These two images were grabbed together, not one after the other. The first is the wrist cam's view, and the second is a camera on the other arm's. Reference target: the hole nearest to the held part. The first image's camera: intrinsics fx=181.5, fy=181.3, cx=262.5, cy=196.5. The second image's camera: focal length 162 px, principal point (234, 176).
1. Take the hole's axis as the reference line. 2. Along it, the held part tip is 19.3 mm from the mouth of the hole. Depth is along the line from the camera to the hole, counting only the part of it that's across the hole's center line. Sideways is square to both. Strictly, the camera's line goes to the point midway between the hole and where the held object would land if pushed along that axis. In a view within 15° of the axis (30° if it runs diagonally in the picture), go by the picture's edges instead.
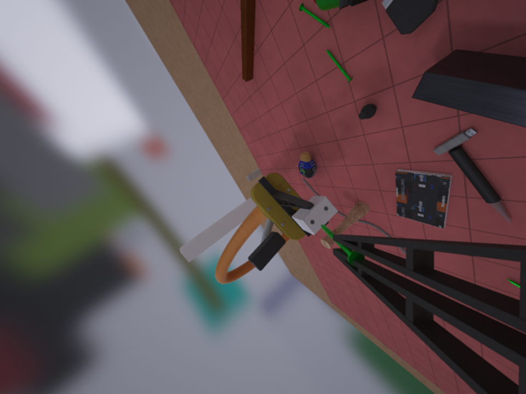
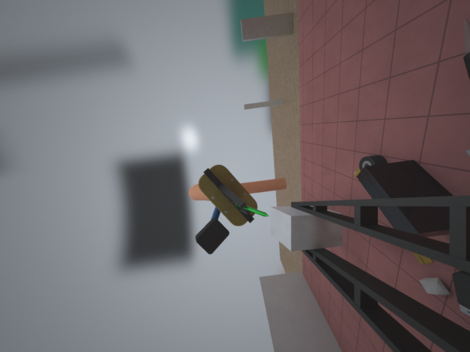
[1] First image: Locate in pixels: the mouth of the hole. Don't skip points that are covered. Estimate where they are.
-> (312, 222)

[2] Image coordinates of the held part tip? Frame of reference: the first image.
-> (321, 224)

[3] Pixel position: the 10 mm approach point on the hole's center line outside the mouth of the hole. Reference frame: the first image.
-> (317, 223)

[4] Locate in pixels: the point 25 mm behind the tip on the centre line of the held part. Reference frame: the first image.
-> (332, 235)

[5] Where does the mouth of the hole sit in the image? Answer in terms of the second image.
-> (279, 220)

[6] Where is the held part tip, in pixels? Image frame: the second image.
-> (268, 216)

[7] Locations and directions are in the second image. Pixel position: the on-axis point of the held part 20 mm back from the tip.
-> (256, 211)

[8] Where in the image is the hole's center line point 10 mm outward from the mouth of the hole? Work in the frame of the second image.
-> (273, 217)

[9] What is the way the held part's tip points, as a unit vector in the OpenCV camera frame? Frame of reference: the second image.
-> [0.40, -0.01, -0.92]

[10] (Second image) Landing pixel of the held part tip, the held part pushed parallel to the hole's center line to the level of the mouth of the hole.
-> (278, 222)

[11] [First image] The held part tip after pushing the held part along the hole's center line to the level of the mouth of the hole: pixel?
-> (311, 221)

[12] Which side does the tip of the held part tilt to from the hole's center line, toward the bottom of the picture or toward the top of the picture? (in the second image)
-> up

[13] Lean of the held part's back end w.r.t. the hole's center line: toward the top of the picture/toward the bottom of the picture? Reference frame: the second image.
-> down

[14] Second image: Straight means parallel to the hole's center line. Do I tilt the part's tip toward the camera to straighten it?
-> Yes.

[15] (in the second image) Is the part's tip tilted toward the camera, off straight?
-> No.

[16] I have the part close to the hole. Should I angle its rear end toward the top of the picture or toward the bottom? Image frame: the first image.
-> Top
